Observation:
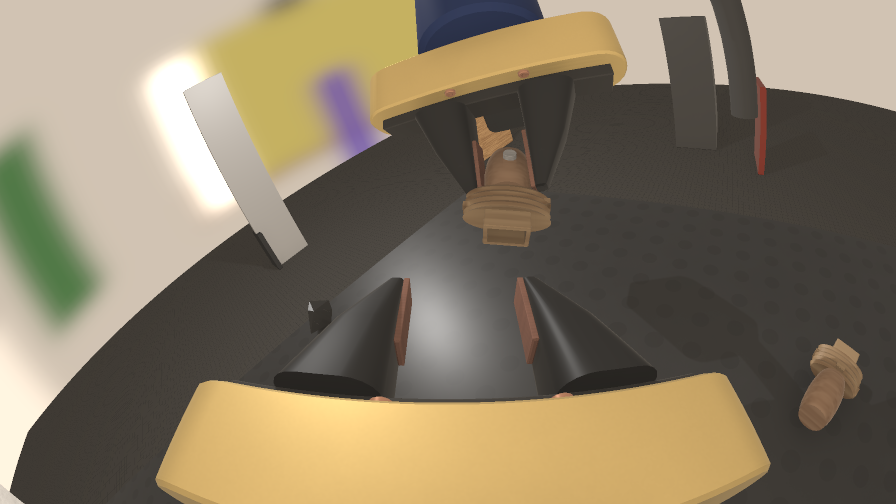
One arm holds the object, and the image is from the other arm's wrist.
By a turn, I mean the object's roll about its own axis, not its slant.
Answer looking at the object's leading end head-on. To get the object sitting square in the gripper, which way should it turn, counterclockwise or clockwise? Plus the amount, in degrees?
Counterclockwise, 18°
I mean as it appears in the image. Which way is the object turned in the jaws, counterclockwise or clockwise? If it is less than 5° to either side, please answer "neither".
Clockwise
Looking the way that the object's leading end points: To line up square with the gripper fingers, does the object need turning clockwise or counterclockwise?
Clockwise
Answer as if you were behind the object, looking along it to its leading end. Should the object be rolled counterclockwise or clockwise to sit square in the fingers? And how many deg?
Clockwise, 18°
